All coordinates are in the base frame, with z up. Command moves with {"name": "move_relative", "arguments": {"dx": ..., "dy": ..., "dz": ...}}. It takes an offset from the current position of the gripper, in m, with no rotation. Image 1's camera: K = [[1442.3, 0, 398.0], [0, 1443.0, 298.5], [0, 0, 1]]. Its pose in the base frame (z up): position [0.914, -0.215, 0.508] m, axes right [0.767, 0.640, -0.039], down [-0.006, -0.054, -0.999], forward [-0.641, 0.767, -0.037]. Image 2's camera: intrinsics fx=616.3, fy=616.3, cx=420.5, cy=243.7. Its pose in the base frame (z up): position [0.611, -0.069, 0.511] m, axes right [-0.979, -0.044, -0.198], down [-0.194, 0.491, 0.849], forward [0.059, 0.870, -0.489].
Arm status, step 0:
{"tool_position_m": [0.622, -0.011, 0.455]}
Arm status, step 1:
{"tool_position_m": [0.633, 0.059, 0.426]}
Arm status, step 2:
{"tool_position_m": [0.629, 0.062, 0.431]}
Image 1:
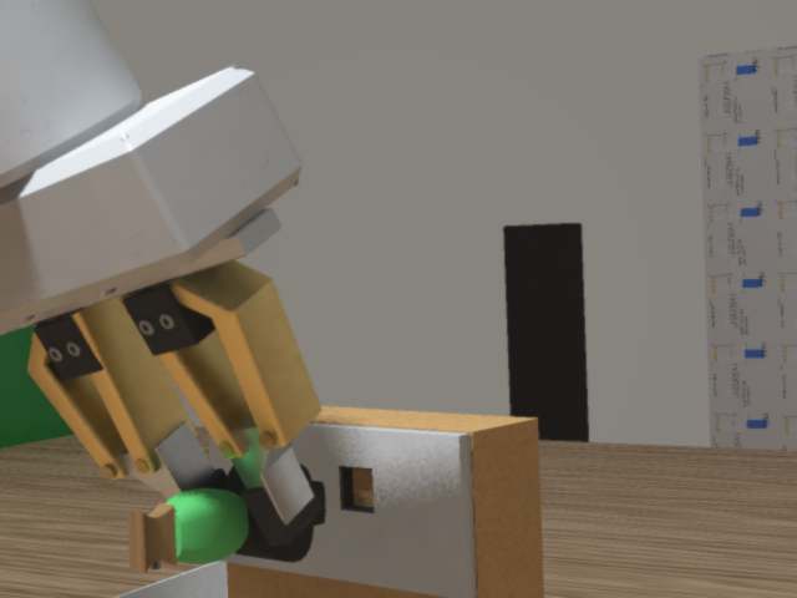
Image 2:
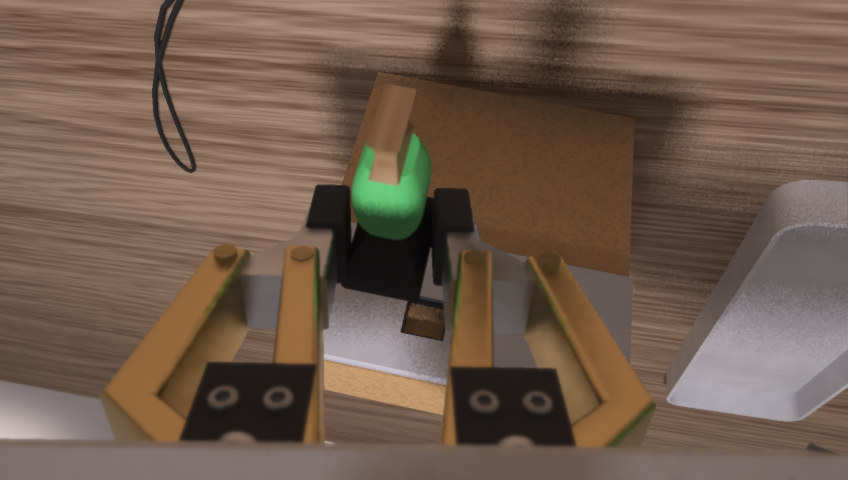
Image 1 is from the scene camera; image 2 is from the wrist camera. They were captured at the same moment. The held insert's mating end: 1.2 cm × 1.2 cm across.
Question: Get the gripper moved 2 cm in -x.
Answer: {"name": "move_relative", "arguments": {"dx": -0.020, "dy": 0.000, "dz": 0.000}}
